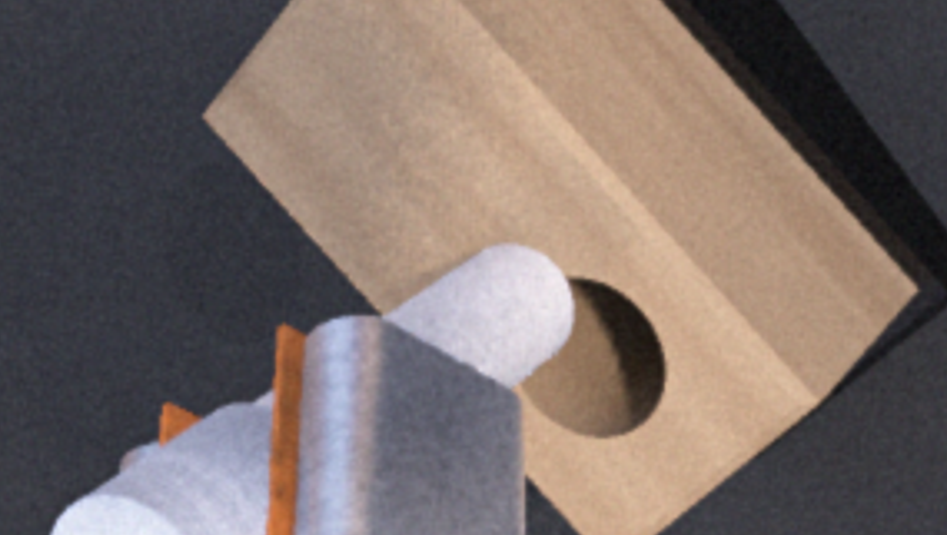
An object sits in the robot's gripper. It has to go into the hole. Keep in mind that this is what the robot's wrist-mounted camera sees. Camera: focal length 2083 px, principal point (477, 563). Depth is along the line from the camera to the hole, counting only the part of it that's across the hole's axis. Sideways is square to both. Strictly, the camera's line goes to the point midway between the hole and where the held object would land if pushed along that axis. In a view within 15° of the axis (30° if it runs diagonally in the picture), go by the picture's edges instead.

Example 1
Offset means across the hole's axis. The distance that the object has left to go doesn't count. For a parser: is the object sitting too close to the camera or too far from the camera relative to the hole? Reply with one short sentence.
It is too far from the camera.

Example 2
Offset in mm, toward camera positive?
-1 mm

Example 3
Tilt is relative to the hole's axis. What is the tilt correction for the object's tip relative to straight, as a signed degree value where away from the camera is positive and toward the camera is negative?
-2°

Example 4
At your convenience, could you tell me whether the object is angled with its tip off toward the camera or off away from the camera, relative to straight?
Away

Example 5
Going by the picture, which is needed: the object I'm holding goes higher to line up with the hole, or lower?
lower
